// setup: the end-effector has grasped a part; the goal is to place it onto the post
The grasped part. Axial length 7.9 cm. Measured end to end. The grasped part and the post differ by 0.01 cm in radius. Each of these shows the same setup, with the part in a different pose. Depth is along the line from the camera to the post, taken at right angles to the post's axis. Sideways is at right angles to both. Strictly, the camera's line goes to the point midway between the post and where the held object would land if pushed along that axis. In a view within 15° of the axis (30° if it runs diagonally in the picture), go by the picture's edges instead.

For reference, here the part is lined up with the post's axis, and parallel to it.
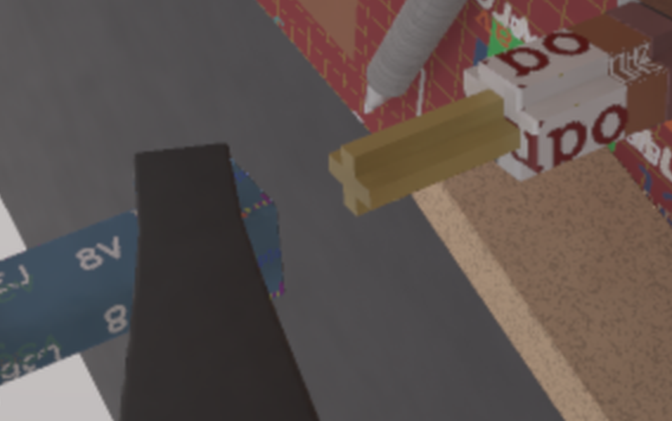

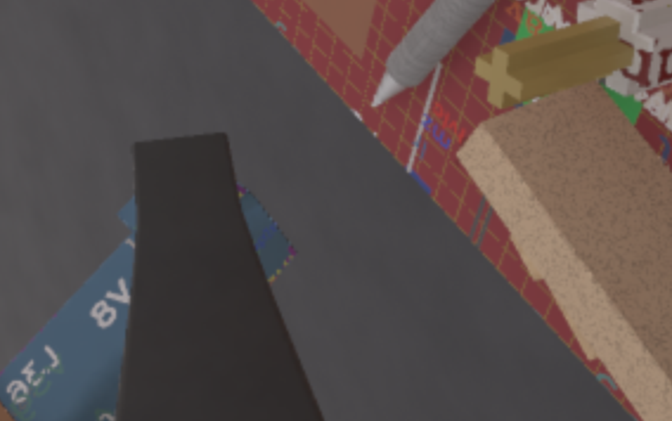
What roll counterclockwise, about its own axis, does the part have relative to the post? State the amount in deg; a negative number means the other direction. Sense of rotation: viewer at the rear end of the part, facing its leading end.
0

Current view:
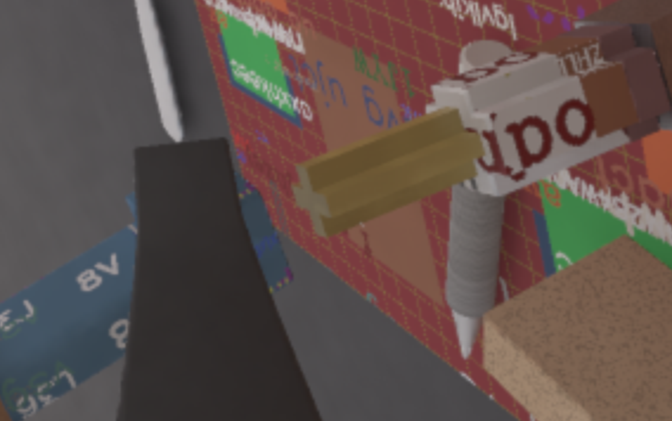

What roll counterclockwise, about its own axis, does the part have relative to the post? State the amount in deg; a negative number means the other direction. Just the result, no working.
-17

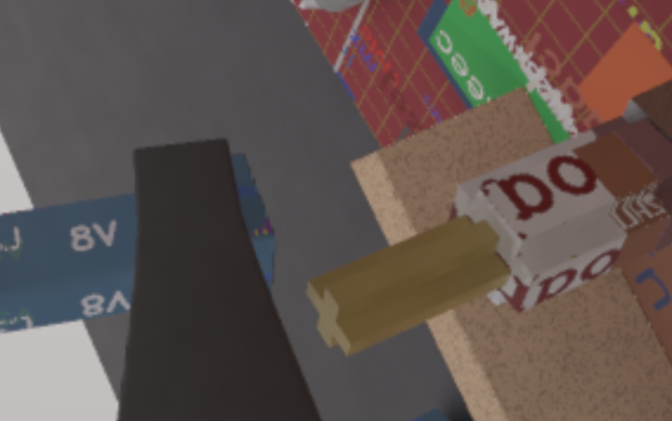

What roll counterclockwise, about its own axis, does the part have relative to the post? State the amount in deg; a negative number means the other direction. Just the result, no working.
6

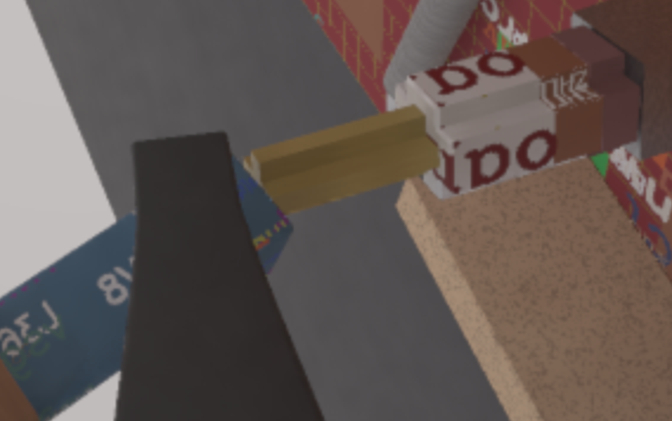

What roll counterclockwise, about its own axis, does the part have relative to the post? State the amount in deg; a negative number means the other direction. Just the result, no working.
-30

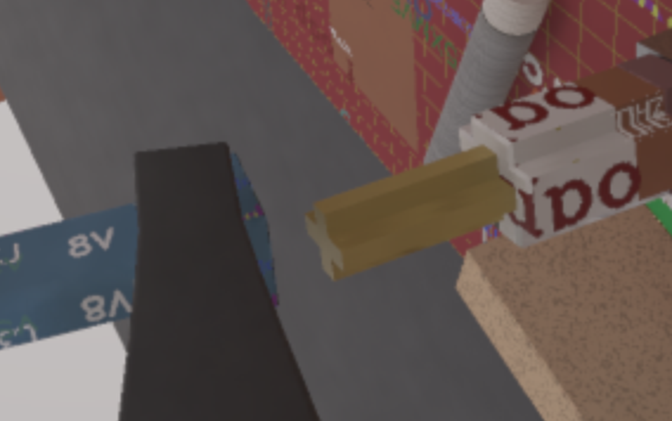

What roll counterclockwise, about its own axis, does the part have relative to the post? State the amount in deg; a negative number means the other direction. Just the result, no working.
-7

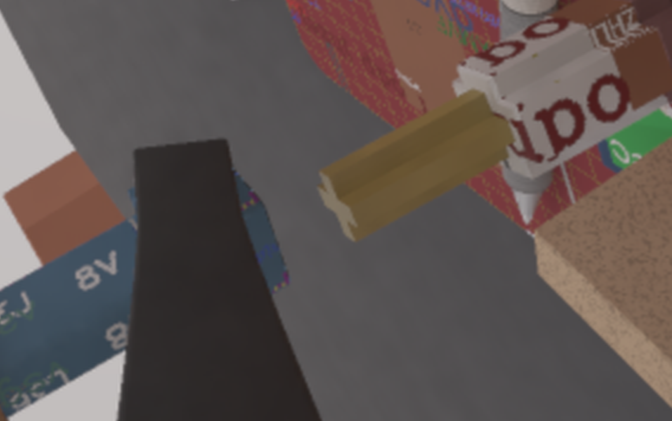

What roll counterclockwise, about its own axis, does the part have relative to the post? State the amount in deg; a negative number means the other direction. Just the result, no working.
-19

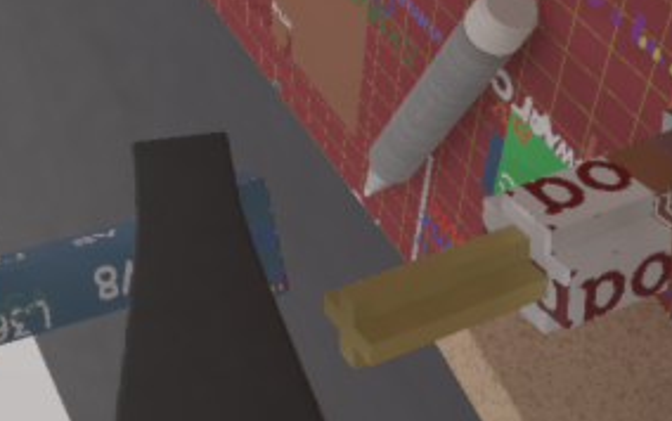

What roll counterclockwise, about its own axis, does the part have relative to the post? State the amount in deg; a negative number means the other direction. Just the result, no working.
28
